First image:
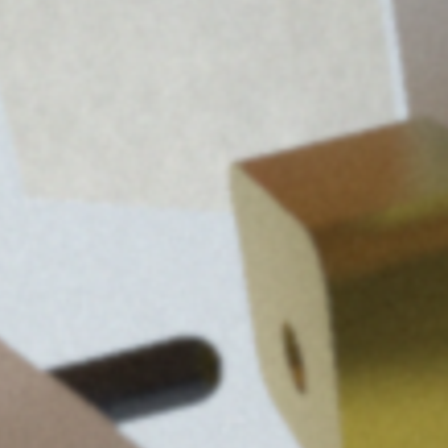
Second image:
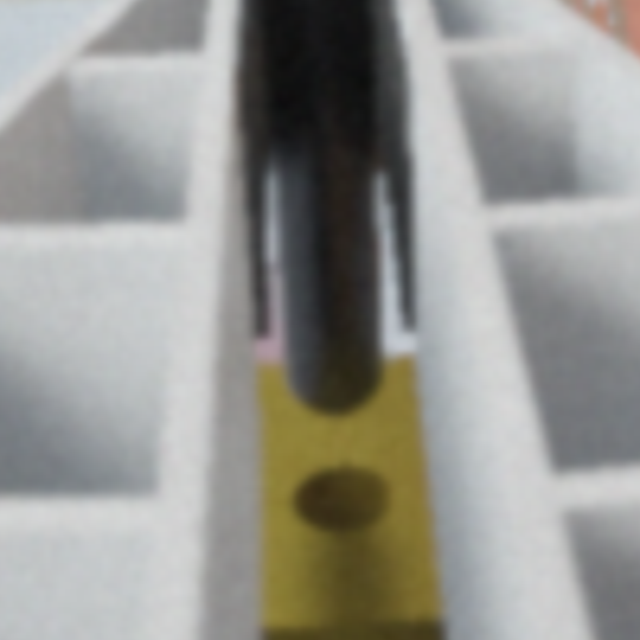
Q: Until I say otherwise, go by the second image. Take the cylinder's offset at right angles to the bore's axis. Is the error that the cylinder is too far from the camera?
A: Yes
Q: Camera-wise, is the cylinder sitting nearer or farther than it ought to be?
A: farther
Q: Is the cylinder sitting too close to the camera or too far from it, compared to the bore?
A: Too far
